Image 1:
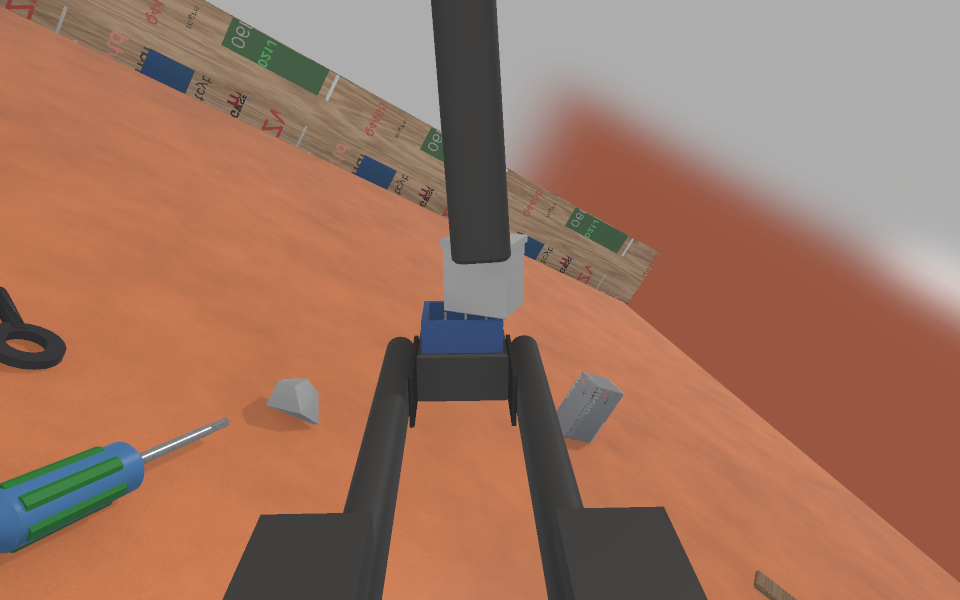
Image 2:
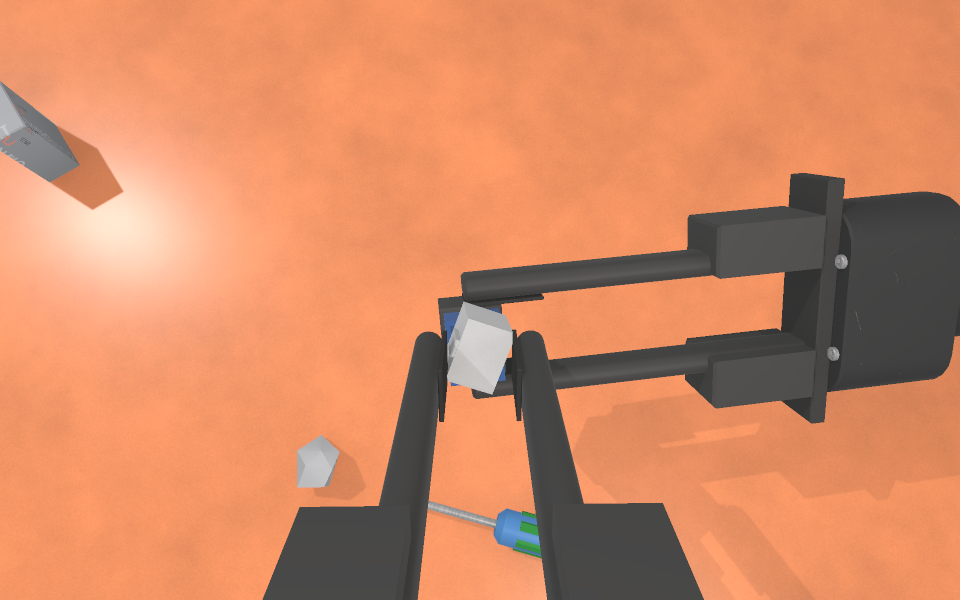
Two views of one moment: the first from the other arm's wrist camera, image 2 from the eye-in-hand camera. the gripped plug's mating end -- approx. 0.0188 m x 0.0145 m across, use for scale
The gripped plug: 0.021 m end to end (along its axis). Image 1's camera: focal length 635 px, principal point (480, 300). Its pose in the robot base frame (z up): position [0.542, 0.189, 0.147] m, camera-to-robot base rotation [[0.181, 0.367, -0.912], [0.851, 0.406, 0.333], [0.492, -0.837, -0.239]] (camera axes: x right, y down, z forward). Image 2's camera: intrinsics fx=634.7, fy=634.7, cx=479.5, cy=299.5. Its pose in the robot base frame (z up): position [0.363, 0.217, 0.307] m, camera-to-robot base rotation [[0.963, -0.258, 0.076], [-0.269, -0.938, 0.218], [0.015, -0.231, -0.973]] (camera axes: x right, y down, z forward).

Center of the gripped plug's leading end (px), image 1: (484, 307)
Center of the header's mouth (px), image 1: (462, 310)
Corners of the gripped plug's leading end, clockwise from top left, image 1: (444, 311), (464, 296), (523, 304), (505, 319)
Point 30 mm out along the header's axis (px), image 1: (460, 208)
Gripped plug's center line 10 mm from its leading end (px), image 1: (484, 274)
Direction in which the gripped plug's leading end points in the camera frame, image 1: [0.00, 0.95, 0.32]
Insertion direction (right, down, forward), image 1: [0.00, 0.95, 0.32]
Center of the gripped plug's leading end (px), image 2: (474, 334)
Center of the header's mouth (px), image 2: (475, 351)
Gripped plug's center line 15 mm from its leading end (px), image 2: (478, 350)
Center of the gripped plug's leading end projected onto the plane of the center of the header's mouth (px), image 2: (474, 333)
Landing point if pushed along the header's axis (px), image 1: (484, 310)

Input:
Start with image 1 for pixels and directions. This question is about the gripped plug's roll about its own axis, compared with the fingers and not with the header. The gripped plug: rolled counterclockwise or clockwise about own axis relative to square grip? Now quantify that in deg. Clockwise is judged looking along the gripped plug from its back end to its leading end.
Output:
20.7° clockwise

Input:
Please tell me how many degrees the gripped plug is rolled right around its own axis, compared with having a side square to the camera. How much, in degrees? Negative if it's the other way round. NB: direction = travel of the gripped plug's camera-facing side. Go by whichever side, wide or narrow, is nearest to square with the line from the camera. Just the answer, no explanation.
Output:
-22.4

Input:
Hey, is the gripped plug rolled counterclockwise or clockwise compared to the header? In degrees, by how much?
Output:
24.6° clockwise

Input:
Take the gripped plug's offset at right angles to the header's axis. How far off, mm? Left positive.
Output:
-6 mm
